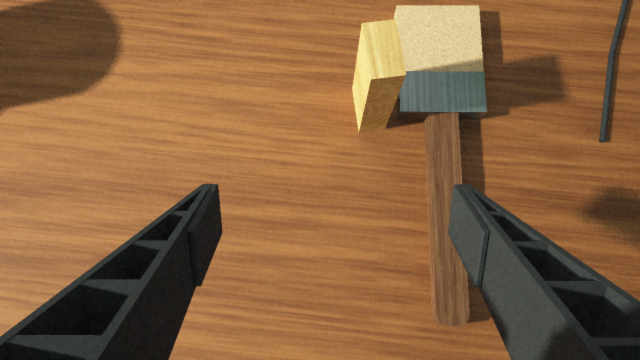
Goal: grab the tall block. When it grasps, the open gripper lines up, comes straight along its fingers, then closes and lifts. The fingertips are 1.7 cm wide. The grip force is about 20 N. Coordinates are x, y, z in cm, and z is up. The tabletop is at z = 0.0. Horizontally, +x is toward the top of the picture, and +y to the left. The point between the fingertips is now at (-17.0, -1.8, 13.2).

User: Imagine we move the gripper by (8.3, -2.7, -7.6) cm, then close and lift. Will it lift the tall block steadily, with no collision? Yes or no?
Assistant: Yes

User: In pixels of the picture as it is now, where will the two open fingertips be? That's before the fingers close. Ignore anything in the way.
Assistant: (312, 71) and (455, 71)
